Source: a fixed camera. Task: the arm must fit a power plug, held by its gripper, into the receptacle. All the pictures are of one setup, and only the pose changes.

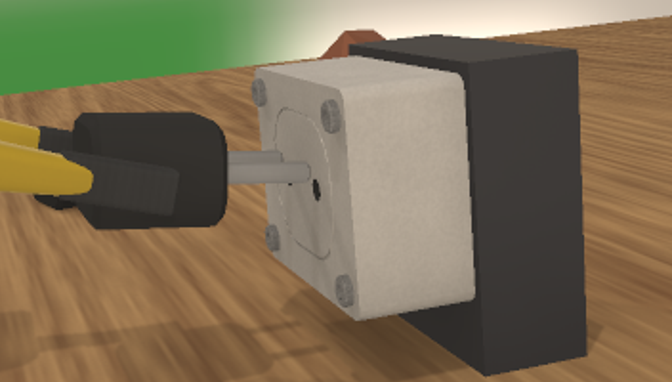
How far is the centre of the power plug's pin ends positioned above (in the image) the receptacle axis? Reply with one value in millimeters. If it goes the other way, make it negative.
3.8
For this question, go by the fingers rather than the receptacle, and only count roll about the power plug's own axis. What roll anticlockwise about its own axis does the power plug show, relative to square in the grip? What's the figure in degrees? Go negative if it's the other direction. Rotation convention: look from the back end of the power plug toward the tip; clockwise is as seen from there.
0.0
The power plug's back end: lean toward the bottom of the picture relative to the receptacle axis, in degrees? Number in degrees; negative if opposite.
-6.9

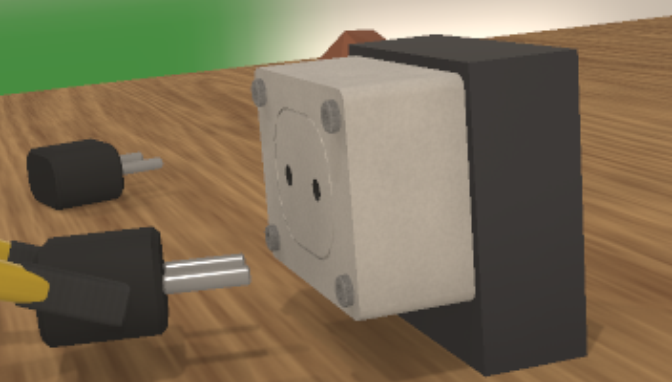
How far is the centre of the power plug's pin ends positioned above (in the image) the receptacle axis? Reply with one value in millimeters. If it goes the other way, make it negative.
-16.6
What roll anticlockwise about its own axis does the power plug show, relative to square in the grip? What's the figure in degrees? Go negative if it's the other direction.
-0.1
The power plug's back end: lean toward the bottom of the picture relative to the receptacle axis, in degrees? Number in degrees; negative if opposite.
-2.6

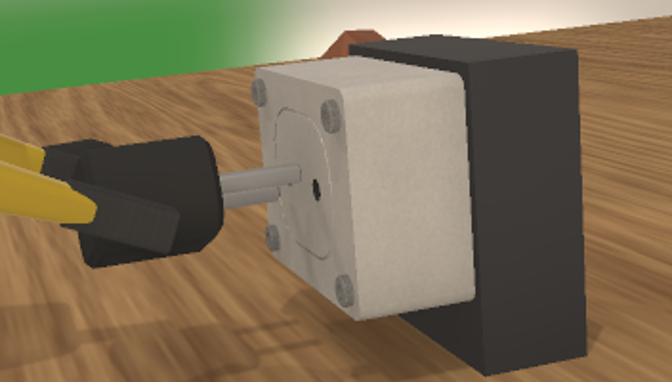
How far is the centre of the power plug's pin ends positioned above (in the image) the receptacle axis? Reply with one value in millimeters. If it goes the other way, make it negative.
0.5
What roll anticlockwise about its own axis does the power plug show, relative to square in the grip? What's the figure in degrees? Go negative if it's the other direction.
22.2
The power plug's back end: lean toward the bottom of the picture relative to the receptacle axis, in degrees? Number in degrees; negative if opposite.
0.0
